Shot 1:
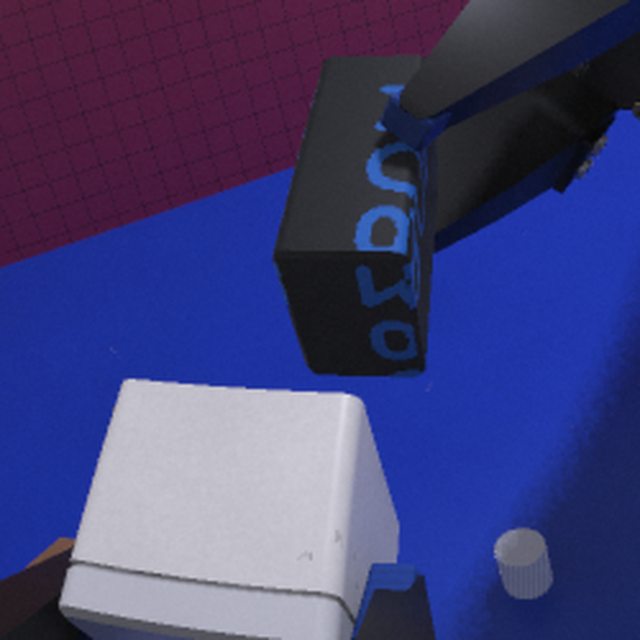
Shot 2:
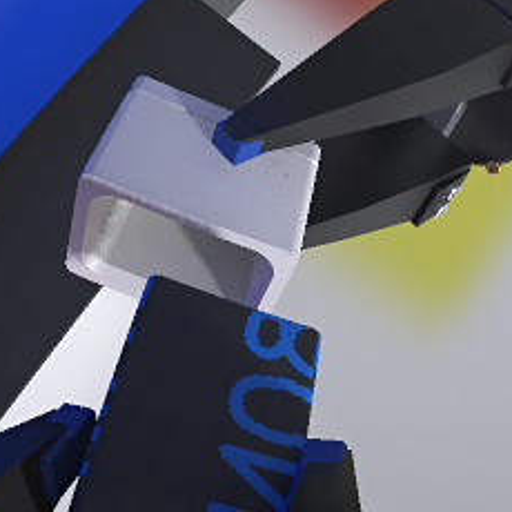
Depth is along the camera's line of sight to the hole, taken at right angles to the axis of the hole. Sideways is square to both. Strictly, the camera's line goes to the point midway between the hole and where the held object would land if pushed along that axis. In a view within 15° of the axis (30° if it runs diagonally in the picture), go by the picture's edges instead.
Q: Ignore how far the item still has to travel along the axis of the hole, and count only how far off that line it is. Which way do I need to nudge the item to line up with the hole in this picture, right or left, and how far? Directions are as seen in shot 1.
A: Left, 7.5 mm

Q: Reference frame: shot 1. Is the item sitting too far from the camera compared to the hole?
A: No

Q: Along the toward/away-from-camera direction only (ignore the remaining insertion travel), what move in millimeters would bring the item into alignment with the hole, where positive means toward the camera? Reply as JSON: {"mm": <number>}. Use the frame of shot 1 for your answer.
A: {"mm": -13.4}

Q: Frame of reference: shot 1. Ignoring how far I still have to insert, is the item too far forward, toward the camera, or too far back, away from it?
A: It's too far forward.
